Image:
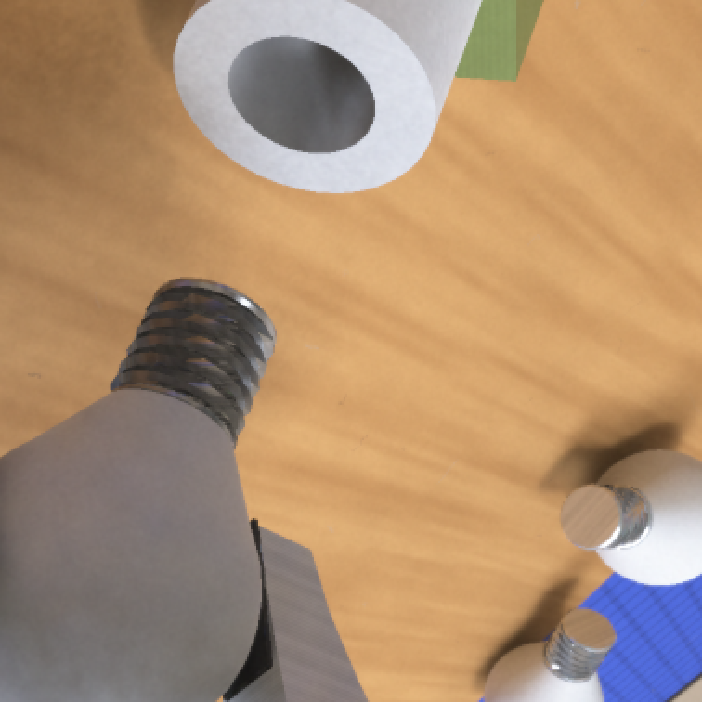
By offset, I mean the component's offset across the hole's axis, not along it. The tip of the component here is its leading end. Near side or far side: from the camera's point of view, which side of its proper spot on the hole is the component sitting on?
Far side
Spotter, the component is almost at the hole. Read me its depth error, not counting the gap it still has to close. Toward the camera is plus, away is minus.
-16.0 mm
